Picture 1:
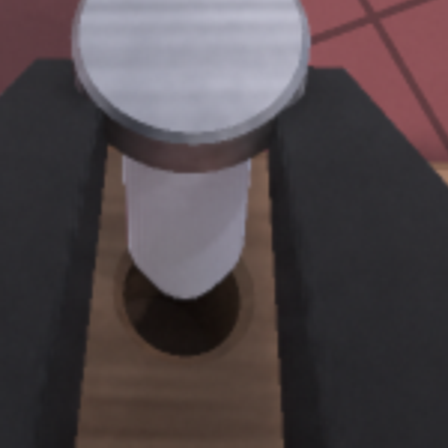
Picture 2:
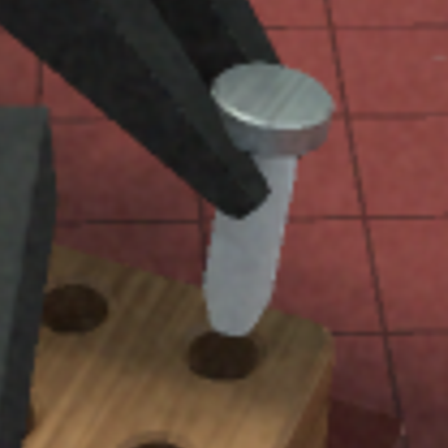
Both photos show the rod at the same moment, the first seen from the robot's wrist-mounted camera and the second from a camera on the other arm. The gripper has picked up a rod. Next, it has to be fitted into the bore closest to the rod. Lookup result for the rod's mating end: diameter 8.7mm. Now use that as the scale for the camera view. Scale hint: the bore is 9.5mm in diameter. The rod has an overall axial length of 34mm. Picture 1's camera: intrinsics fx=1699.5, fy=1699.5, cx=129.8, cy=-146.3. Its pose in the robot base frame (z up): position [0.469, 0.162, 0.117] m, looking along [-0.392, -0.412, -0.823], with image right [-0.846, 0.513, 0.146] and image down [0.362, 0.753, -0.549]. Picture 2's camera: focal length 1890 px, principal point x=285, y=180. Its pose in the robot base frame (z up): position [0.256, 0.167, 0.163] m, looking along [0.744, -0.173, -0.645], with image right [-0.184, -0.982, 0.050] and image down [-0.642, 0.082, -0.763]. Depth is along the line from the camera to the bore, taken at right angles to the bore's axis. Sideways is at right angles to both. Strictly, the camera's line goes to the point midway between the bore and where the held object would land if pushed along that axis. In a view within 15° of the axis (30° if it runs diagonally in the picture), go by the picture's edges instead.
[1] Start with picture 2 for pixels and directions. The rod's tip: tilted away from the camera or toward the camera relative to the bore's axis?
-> Toward
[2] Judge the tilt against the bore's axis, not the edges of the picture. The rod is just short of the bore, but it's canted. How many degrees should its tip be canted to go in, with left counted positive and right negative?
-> -6°
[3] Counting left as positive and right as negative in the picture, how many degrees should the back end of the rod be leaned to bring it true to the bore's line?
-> 6°
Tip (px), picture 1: x=184, y=263
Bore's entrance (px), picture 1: x=184, y=293
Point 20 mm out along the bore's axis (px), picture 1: x=233, y=196
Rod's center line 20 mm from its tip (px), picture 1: x=187, y=142
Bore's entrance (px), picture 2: x=223, y=349
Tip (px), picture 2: x=231, y=322
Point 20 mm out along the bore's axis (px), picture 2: x=227, y=234
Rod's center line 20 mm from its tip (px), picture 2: x=255, y=192
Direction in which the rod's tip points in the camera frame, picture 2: [-0.16, 0.83, 0.53]
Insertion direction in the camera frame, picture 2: [-0.05, 0.76, 0.64]
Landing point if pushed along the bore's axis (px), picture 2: x=230, y=347
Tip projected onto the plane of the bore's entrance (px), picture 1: x=174, y=283
